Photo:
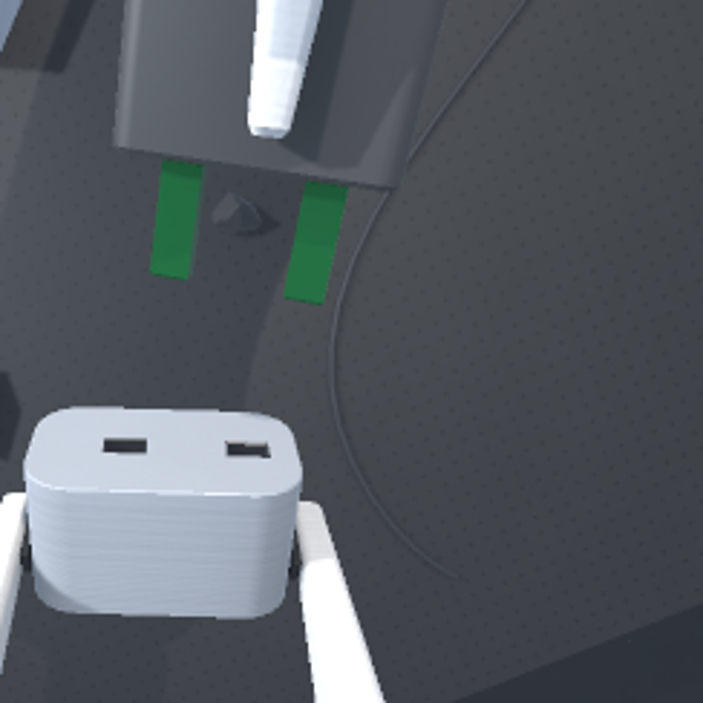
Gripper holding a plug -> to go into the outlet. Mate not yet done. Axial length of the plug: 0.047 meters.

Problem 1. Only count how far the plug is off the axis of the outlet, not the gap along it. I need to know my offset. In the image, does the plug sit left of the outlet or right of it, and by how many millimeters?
Right of it, 6.7 mm

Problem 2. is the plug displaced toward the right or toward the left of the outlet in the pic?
toward the right

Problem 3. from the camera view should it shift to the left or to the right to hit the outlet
to the left

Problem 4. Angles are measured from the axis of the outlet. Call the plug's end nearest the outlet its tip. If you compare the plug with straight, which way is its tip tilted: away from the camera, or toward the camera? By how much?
Toward the camera, 6 degrees

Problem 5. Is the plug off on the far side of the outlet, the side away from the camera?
Yes

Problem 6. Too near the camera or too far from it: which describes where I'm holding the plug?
Too far from it.

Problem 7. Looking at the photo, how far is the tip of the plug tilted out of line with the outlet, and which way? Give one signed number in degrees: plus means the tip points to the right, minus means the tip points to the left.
-5°

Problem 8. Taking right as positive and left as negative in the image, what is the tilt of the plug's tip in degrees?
-5°
